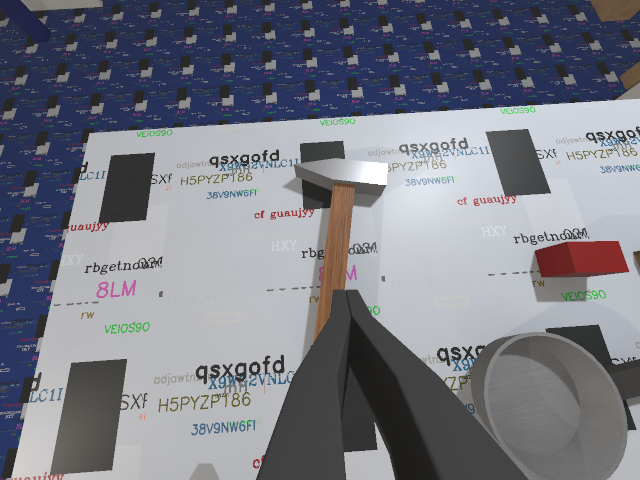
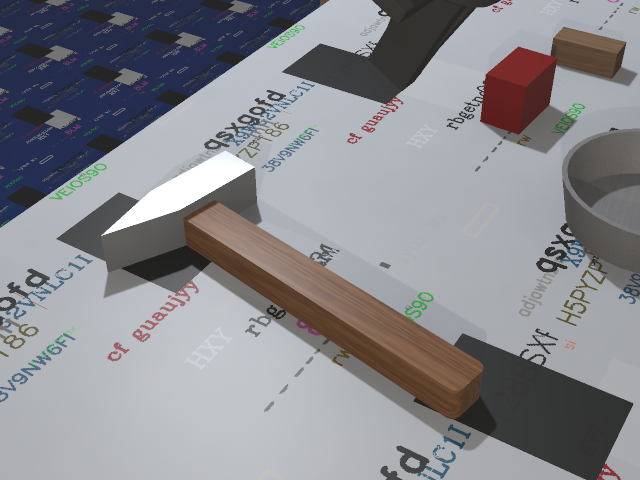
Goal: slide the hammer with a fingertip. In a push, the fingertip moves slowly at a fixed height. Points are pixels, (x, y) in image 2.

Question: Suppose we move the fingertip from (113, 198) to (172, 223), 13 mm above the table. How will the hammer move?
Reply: It slides, and turns counterclockwise by about 20° (seen from above).
